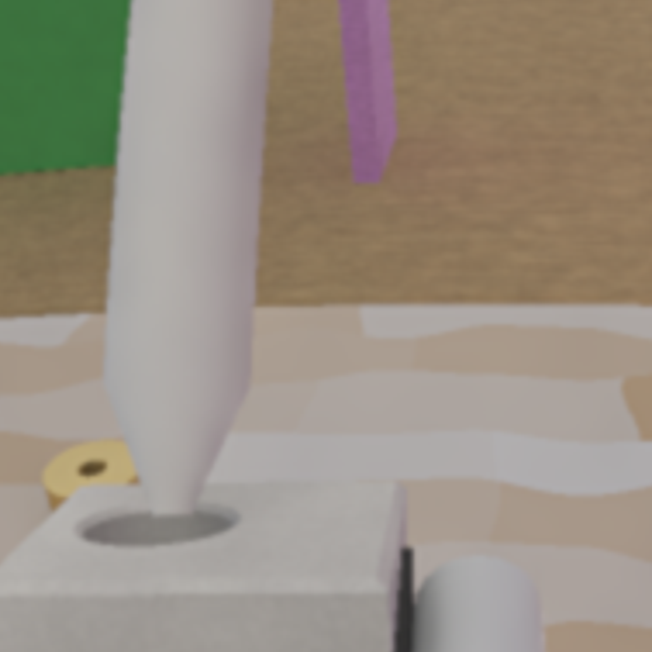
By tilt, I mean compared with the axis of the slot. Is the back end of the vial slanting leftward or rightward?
It slants rightward.
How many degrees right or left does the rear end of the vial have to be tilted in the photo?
5.8° left.
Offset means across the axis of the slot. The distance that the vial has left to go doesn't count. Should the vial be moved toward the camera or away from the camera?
away from the camera
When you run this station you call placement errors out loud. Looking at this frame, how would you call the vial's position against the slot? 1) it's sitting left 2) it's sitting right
2
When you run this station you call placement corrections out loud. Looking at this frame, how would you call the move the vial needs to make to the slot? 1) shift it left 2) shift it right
1
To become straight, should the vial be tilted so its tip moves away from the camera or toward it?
It should be tilted so its tip moves away from the camera.
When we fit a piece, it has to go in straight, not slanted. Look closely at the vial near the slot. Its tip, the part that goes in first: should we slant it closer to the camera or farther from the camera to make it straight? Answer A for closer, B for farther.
B
